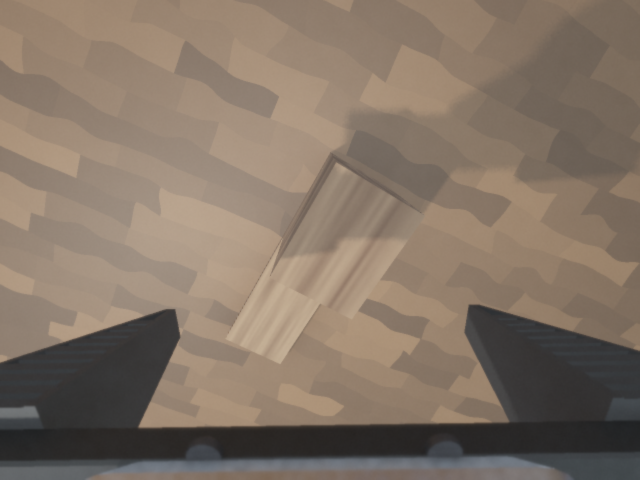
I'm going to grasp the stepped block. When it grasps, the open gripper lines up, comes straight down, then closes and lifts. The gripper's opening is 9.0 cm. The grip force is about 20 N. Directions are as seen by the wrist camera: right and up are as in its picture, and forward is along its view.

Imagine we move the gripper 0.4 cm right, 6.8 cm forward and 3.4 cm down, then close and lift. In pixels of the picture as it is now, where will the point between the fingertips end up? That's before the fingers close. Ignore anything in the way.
(328, 351)

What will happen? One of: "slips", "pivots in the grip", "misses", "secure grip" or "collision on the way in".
misses

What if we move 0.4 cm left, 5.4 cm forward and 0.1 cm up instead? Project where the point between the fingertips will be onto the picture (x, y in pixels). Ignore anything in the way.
(313, 289)

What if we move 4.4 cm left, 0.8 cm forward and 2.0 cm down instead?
(192, 373)

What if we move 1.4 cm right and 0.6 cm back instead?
(369, 326)

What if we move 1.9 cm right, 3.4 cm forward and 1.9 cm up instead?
(367, 254)
